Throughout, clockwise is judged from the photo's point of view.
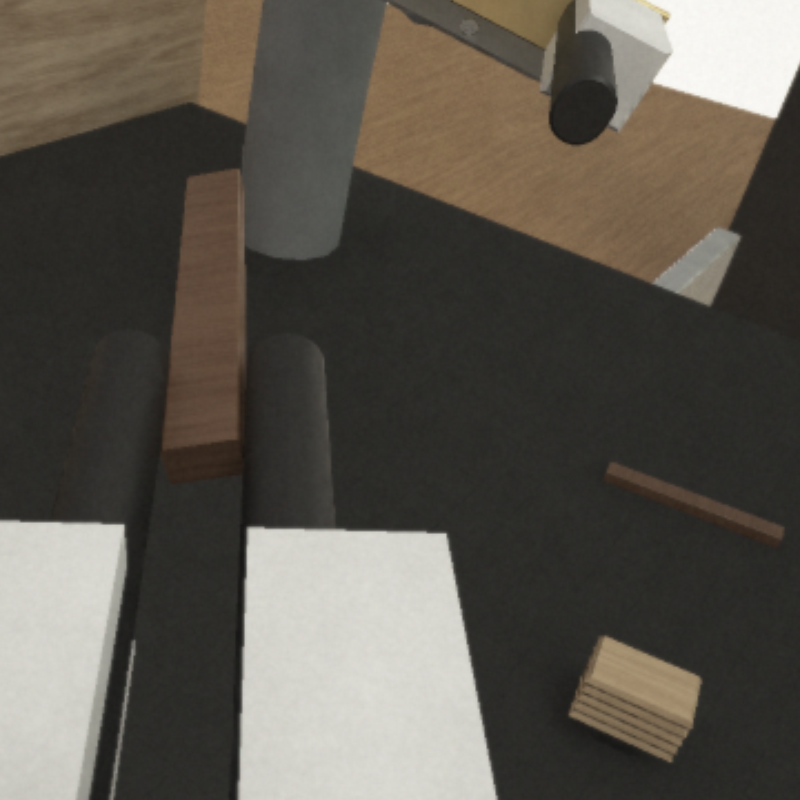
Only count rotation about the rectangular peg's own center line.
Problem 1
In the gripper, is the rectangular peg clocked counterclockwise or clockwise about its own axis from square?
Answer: Counterclockwise
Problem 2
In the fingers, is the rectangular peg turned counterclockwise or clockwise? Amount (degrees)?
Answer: Counterclockwise, 12°
